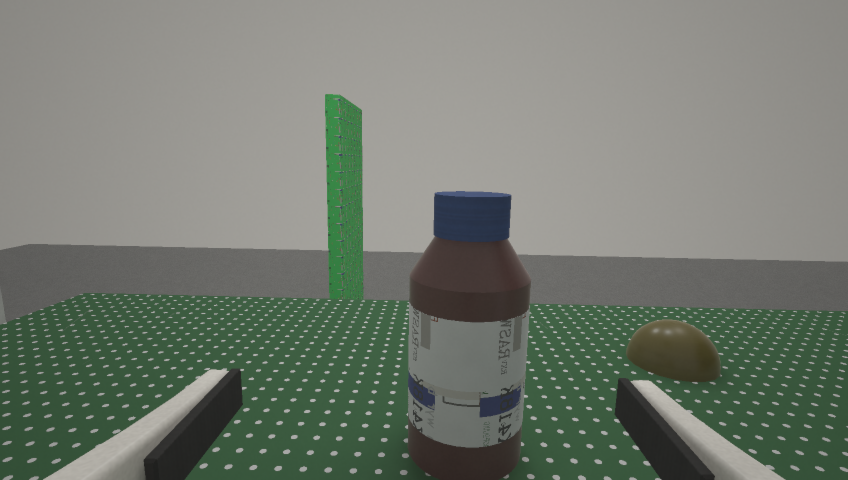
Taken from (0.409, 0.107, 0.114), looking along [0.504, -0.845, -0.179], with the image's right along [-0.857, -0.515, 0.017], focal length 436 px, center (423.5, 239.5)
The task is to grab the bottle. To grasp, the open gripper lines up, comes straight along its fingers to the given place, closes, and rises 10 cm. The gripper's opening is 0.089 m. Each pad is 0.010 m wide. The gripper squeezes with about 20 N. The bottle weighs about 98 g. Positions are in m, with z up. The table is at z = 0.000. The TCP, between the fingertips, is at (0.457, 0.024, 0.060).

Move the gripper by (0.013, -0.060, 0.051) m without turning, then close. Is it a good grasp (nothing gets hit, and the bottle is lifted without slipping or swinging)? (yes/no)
no

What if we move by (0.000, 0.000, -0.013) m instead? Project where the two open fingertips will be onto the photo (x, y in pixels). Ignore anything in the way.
(245, 435) and (610, 445)

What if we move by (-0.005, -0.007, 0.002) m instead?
(281, 371) and (644, 380)

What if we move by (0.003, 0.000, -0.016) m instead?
(238, 442) and (596, 452)

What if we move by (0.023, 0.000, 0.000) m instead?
(186, 362) and (520, 370)

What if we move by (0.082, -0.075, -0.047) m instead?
(271, 363) and (449, 368)

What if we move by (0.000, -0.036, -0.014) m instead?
(344, 377) and (628, 384)

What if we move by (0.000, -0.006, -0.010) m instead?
(263, 411) and (615, 421)
